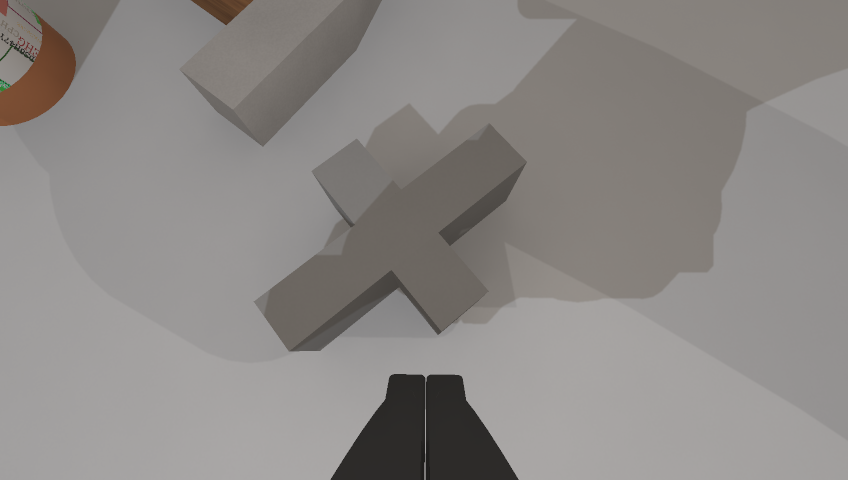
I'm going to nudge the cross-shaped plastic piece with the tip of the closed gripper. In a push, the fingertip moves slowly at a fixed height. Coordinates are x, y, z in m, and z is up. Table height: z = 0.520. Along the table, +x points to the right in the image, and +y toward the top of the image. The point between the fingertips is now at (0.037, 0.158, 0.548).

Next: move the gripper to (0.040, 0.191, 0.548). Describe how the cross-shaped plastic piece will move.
It slides, and turns counterclockwise by about 20° (seen from above).

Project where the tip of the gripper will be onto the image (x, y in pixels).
(436, 267)

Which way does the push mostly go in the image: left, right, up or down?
up

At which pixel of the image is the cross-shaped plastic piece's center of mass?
(399, 243)

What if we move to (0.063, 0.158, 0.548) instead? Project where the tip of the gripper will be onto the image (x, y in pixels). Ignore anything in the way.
(525, 393)
